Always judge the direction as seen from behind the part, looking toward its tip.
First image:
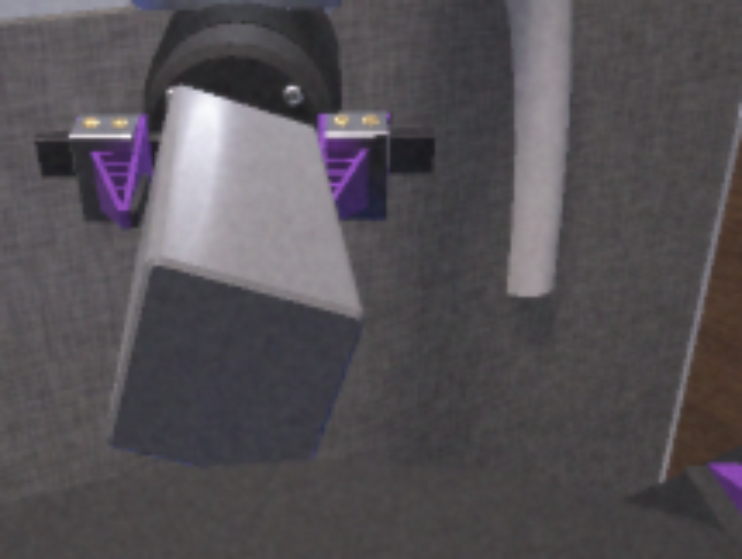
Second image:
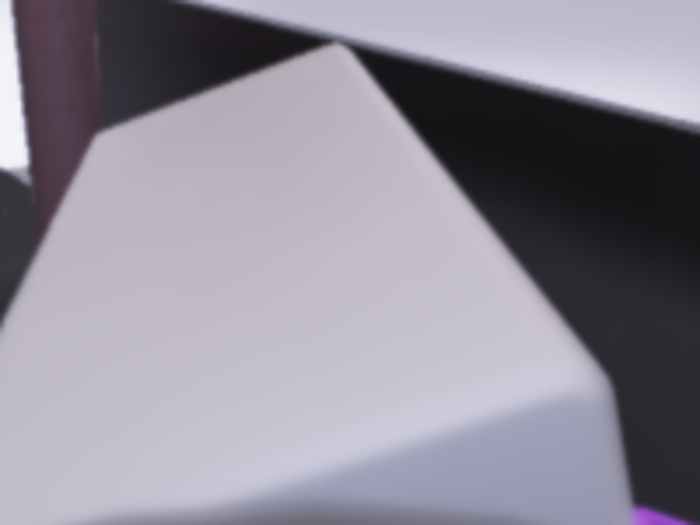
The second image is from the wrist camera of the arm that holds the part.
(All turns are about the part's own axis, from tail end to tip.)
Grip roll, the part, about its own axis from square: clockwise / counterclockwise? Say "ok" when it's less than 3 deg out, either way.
counterclockwise

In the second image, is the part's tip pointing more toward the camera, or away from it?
away
